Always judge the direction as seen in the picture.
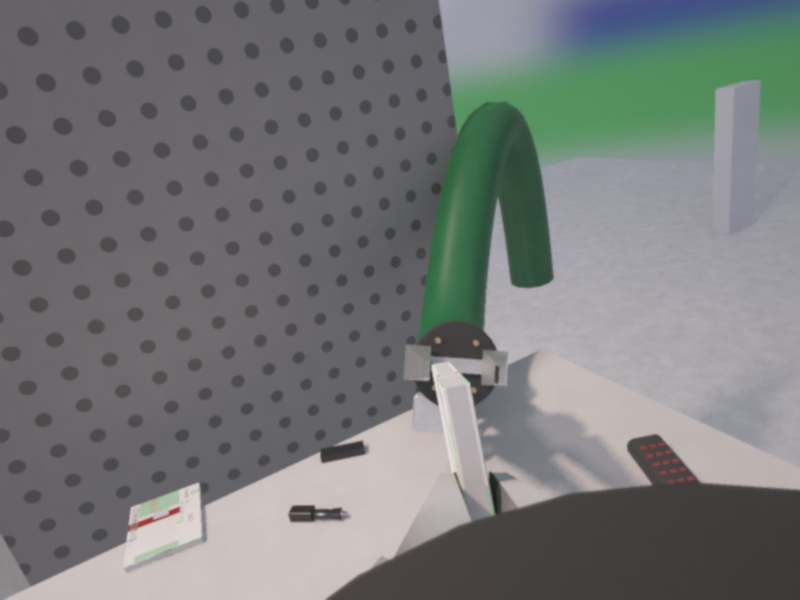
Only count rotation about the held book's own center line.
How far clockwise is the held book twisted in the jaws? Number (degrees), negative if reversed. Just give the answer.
-9
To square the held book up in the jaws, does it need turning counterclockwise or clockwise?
Clockwise
